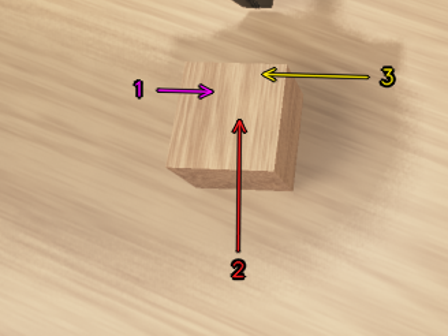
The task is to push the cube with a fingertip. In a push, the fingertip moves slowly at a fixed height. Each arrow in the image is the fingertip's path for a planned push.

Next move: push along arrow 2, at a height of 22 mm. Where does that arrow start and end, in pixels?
From (238, 251) to (239, 120)

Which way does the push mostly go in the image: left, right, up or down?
up

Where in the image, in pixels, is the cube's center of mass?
(240, 128)

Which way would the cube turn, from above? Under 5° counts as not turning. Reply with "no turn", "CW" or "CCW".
no turn
